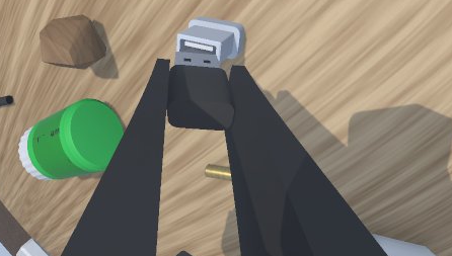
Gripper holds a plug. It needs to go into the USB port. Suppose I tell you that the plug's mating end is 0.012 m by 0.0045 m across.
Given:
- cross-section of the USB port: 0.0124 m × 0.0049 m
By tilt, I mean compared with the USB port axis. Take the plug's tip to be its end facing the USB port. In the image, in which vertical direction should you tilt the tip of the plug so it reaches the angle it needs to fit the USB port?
Down
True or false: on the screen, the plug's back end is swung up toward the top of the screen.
False
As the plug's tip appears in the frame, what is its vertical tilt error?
Tip tilted up
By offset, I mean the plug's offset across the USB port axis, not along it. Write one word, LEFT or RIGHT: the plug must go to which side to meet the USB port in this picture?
LEFT
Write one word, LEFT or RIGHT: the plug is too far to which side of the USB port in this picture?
RIGHT
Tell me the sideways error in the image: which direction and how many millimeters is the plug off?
Right, 3 mm
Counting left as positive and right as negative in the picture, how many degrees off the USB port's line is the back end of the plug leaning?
-27°
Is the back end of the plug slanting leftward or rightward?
It slants rightward.
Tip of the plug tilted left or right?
Left
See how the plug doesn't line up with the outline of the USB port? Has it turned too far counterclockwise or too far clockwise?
clockwise
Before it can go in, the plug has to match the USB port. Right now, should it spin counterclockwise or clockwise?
counterclockwise
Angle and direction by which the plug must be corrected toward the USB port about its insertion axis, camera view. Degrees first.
3° counterclockwise
